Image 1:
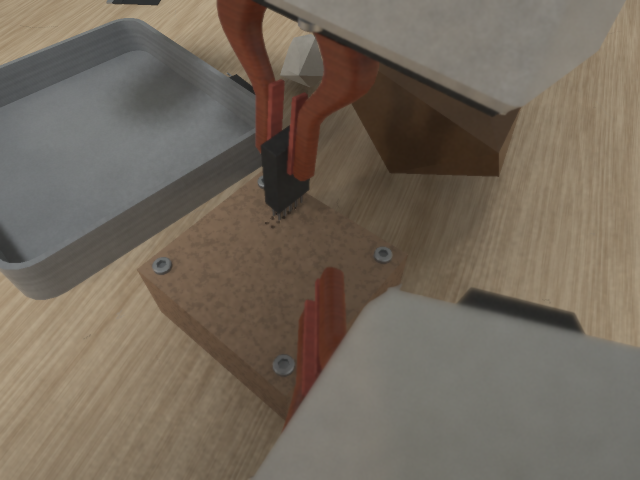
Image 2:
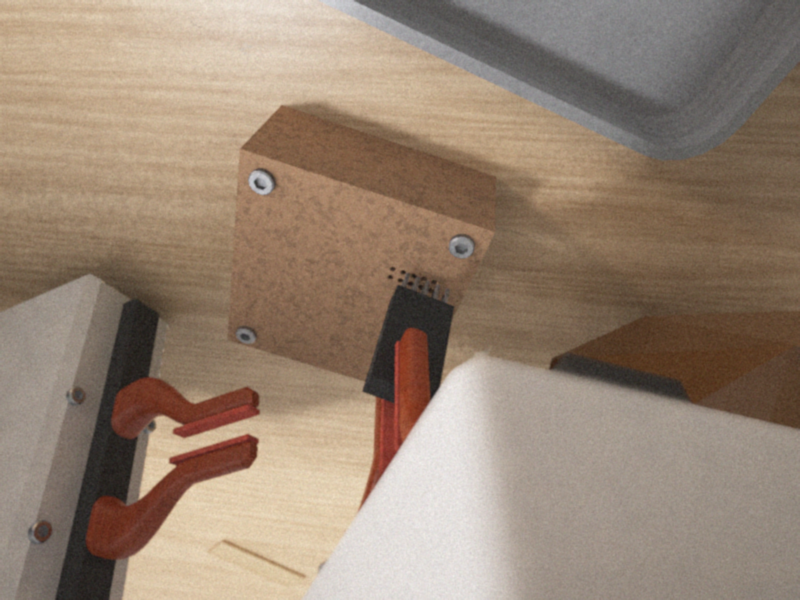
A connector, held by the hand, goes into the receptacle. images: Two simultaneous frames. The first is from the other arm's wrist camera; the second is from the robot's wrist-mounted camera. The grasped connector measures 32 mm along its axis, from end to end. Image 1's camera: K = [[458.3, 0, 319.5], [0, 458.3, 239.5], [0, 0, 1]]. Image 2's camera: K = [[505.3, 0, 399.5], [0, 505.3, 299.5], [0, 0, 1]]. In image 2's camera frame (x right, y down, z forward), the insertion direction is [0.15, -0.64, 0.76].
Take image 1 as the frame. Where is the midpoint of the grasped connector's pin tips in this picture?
(287, 208)
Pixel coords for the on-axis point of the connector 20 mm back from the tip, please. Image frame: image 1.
(287, 167)
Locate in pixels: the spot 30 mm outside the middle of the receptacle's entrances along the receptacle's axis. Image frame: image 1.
(273, 144)
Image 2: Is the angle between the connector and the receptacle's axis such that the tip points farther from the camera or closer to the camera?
Closer
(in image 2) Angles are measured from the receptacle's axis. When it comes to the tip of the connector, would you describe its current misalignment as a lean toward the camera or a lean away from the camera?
Toward
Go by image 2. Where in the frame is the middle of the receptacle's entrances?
(412, 280)
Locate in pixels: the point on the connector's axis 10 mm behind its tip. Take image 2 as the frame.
(418, 315)
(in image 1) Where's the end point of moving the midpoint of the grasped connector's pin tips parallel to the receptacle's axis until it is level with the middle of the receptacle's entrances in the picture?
(287, 208)
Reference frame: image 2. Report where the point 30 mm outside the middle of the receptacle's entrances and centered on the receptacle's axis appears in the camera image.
(391, 375)
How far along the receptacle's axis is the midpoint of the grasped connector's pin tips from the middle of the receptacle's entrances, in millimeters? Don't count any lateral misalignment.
0.4 mm
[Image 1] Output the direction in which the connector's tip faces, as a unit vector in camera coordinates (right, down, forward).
[-0.05, 0.54, 0.84]
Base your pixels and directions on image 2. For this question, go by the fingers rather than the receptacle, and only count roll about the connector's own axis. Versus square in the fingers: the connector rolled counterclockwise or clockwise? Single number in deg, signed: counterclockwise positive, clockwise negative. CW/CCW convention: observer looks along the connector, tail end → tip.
0
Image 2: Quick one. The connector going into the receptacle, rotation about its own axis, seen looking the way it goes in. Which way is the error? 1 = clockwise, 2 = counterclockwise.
1
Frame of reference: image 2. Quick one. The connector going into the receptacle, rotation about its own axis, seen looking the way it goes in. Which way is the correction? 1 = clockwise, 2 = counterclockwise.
2
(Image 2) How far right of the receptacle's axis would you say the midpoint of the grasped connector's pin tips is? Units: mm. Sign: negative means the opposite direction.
3.5
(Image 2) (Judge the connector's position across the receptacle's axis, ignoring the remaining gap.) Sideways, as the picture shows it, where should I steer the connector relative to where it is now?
Further left
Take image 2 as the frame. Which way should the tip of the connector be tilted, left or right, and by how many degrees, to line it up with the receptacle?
Left, 2 degrees
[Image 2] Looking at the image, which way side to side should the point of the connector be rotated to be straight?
Left
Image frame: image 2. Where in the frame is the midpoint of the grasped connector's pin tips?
(426, 285)
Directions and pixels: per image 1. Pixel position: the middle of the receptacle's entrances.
(280, 215)
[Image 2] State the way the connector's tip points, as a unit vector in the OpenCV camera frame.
[0.20, -0.69, 0.70]
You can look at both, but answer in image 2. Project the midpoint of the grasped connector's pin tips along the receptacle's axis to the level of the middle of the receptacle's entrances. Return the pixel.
(426, 284)
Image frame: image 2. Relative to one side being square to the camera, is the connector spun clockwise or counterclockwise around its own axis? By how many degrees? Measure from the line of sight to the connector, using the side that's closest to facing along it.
11° clockwise
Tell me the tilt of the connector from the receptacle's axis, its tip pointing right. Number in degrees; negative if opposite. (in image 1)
-2
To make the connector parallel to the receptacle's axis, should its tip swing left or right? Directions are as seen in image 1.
Right
